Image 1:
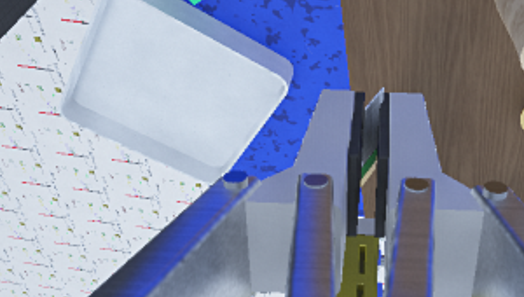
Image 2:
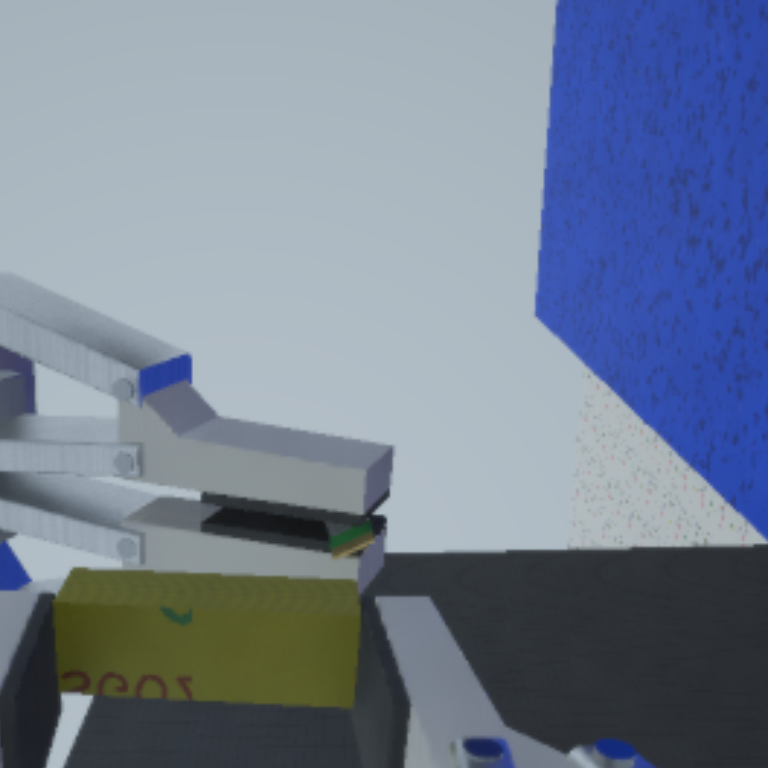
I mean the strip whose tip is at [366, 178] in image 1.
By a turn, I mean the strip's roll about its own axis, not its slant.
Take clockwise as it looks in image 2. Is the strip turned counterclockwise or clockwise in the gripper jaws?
counterclockwise
